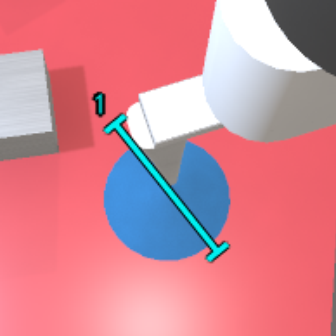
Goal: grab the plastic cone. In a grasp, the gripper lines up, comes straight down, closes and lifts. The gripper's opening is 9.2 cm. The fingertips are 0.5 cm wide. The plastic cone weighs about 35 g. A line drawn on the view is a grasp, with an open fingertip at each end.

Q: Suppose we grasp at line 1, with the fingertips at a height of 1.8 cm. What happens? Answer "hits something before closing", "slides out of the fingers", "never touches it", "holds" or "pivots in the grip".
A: slides out of the fingers
